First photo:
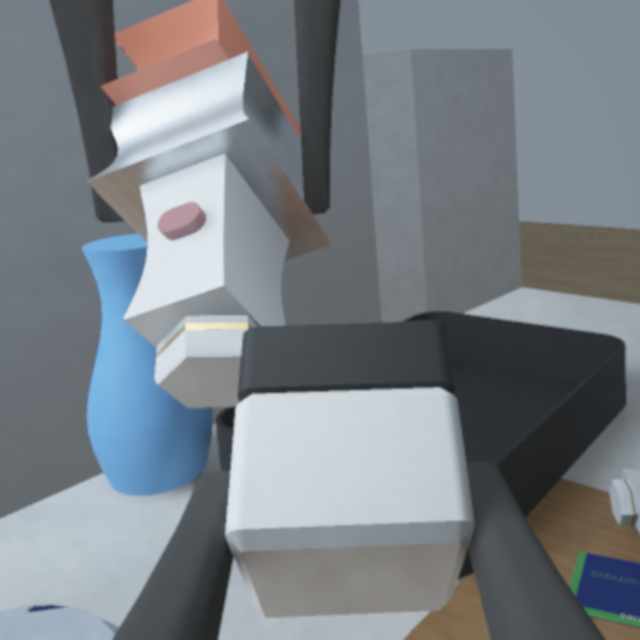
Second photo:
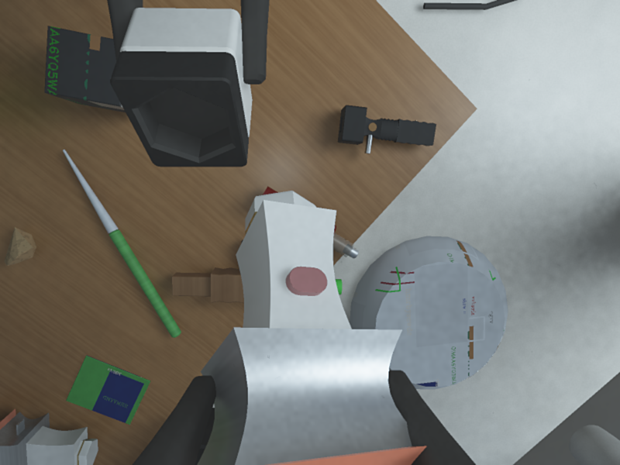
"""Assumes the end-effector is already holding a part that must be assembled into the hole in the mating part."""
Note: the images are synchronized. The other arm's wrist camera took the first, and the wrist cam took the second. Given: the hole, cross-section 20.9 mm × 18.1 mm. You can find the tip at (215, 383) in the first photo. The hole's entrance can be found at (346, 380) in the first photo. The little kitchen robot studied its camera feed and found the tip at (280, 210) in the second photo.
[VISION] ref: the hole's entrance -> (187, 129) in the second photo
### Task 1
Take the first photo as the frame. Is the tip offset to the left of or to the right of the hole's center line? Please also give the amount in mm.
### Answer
Left, 18.1 mm
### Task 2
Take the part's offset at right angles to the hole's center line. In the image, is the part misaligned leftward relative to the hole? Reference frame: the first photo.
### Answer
Yes
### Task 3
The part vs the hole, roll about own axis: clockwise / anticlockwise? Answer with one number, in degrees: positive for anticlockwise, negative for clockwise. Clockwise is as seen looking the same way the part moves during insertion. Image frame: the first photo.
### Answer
-21
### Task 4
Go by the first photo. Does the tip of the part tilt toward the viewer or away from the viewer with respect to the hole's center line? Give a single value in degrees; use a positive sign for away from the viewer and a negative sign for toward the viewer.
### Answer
-1
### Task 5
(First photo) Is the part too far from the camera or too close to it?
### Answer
Too far from the camera, by 19.4 mm.
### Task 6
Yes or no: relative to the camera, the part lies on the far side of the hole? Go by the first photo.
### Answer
Yes
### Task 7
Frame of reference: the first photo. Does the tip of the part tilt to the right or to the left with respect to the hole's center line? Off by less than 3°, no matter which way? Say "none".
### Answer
Right
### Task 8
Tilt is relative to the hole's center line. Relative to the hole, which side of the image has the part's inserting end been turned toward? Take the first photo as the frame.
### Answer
Right
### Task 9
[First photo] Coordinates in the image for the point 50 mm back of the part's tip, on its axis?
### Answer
(219, 161)
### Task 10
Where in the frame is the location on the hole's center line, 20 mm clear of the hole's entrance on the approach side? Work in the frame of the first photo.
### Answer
(342, 258)
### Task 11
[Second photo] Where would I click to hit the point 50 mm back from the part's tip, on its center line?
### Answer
(295, 432)
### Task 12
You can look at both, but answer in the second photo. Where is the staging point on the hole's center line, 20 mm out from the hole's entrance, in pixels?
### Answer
(173, 204)
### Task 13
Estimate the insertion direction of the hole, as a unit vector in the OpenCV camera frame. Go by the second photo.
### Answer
[-0.01, -0.88, 0.47]
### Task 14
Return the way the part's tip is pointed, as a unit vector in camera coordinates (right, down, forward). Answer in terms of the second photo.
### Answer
[-0.09, -0.88, 0.46]
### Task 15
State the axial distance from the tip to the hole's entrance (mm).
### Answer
10.1 mm
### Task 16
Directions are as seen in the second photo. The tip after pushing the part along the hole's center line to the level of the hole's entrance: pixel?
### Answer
(281, 177)
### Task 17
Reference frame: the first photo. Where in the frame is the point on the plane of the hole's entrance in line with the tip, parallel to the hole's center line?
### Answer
(209, 445)
